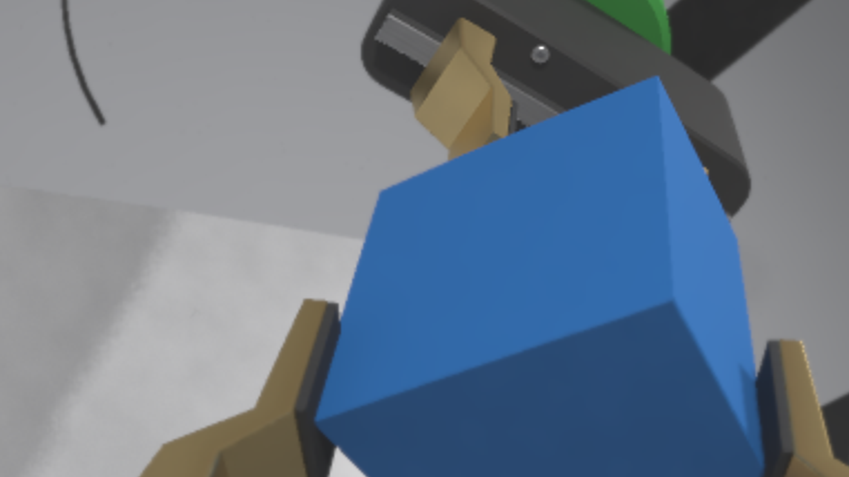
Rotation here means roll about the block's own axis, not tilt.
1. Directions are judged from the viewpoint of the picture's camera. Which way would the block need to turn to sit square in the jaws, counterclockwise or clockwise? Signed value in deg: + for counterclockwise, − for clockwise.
-31
